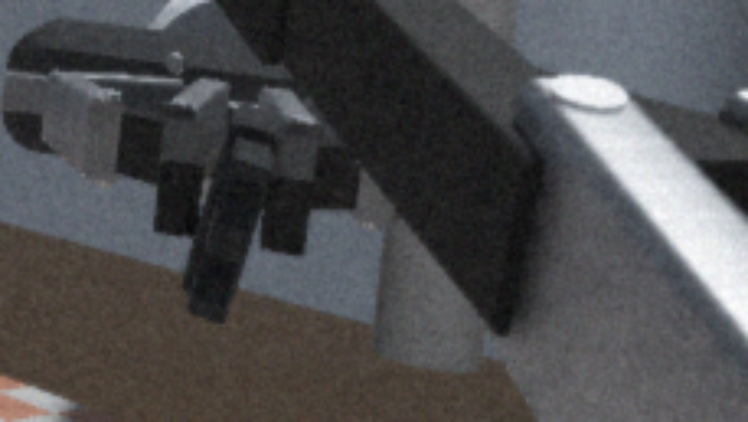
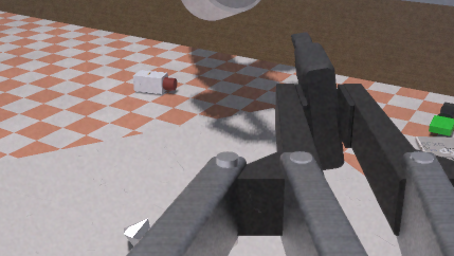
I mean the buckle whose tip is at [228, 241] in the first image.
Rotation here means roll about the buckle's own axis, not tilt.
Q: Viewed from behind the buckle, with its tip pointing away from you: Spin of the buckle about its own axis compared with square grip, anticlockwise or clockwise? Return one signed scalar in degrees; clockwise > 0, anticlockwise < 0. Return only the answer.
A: -10
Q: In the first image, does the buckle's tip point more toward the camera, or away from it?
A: Toward
